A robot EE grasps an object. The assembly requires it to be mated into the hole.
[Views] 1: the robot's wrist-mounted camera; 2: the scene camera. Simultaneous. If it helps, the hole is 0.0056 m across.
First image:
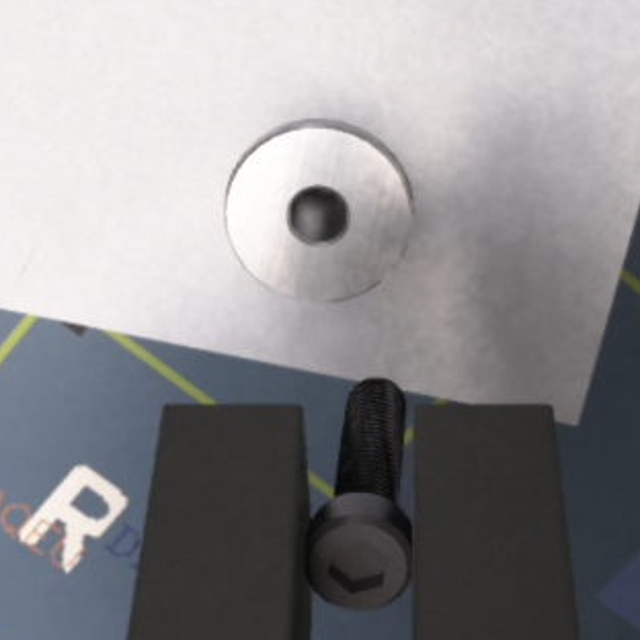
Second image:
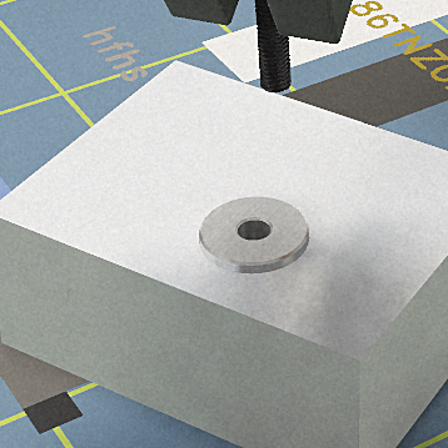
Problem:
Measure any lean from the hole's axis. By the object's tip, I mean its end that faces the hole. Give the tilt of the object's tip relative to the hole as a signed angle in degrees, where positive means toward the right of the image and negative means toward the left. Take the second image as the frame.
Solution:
+2°
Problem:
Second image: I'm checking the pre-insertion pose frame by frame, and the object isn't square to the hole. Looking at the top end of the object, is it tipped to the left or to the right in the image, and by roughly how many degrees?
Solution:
To the left, about 2°
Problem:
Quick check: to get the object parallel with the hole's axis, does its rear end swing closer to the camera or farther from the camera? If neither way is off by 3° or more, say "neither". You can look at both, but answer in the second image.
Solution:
neither
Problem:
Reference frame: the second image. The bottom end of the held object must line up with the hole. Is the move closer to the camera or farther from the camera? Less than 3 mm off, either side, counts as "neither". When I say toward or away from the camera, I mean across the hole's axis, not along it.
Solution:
Farther
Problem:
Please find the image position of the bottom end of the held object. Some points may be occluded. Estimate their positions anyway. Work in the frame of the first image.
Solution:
[376, 402]
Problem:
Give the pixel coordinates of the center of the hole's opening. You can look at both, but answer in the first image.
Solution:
[318, 216]
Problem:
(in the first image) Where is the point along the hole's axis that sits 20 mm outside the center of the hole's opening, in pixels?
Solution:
[308, 288]
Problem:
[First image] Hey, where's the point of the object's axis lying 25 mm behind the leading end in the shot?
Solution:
[359, 553]
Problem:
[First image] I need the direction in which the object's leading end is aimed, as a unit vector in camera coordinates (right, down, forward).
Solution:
[0.03, -0.37, 0.93]
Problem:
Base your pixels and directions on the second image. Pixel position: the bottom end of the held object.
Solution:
[275, 84]
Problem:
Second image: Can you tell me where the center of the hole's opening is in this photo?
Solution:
[254, 228]
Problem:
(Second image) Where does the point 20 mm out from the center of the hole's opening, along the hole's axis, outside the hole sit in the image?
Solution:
[251, 132]
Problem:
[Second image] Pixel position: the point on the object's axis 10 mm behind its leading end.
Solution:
[272, 31]
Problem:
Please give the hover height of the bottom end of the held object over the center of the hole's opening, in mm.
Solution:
33.7 mm
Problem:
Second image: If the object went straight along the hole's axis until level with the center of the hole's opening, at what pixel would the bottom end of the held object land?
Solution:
[278, 253]
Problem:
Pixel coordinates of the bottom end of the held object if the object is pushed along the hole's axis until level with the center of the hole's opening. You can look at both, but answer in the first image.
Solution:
[382, 263]
